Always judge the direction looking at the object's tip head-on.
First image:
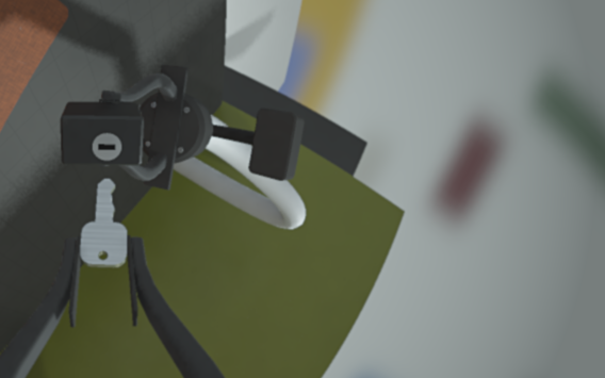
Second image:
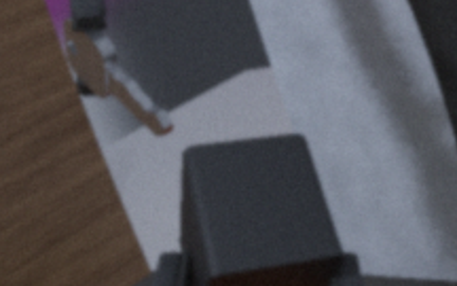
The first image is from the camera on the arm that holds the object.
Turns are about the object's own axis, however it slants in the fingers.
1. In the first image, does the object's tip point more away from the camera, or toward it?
Away
